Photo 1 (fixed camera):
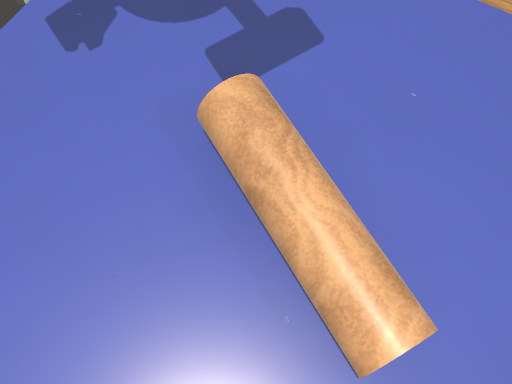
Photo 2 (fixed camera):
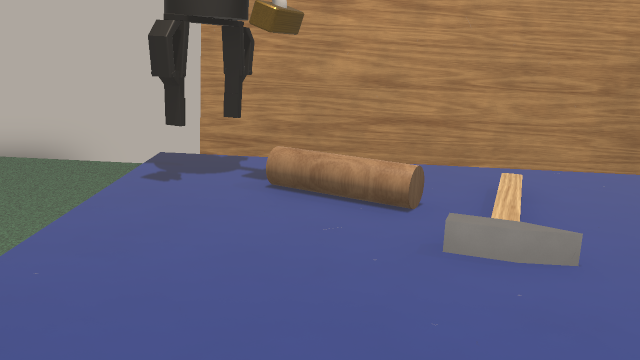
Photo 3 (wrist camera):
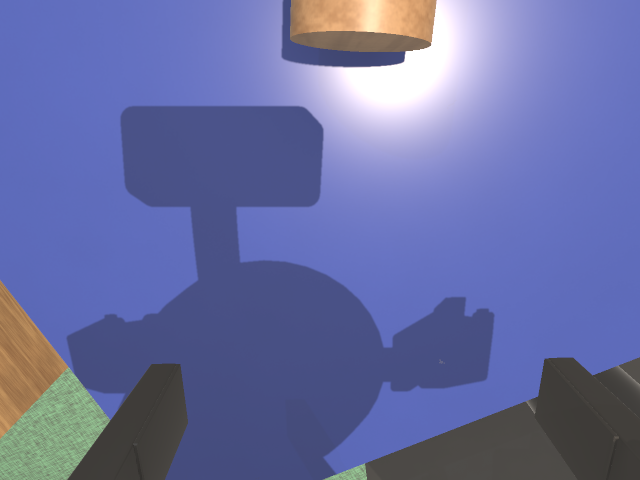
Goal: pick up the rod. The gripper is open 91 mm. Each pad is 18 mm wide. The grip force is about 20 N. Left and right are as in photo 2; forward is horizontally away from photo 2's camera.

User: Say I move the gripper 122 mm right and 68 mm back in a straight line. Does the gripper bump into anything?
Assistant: No.
